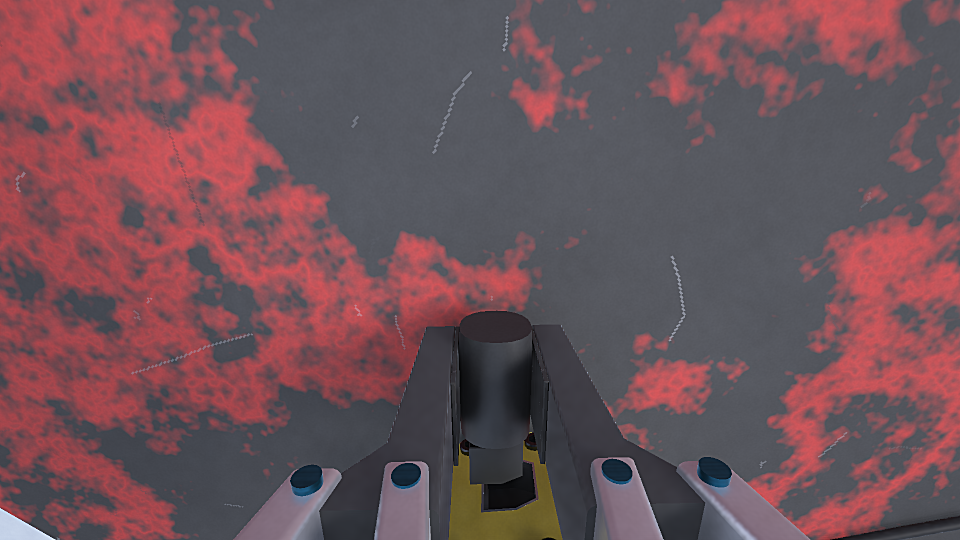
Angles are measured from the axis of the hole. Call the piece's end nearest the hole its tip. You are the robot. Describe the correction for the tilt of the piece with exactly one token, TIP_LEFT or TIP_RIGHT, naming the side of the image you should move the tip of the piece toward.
TIP_RIGHT
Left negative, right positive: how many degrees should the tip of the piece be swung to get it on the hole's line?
6°
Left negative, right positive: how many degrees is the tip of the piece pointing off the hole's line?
-6°
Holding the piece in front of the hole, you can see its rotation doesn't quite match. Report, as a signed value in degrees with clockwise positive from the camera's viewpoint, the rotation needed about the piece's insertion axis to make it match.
+2 degrees
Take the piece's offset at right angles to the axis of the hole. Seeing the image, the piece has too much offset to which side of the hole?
The left
